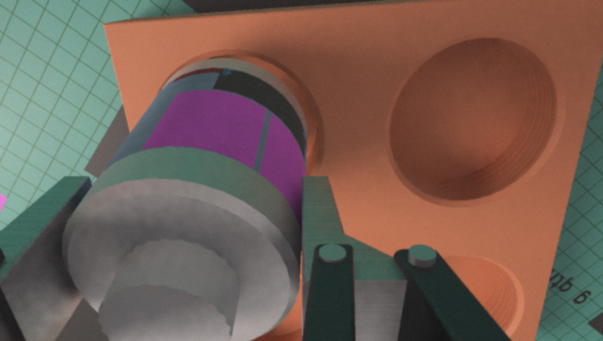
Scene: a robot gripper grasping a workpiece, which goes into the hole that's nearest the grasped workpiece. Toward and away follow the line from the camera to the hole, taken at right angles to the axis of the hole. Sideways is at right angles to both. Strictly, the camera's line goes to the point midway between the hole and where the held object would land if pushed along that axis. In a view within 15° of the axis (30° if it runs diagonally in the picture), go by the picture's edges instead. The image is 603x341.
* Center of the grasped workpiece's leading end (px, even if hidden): (231, 132)
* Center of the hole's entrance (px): (237, 142)
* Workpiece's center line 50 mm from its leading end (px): (199, 228)
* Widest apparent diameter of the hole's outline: 167 px
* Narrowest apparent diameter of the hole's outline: 155 px
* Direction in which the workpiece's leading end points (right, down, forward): [0.04, -0.63, 0.78]
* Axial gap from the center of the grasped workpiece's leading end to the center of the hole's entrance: 9 mm
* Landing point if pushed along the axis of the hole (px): (235, 125)

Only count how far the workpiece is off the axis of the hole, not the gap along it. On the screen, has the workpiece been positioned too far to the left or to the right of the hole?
It has been positioned too far to the left.

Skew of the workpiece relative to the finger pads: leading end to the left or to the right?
Right

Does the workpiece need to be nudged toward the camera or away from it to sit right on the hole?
Away from it

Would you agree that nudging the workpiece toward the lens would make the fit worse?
Yes

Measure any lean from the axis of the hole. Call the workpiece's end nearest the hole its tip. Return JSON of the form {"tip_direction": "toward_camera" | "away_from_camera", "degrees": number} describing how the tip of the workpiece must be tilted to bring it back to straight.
{"tip_direction": "away_from_camera", "degrees": 10.7}
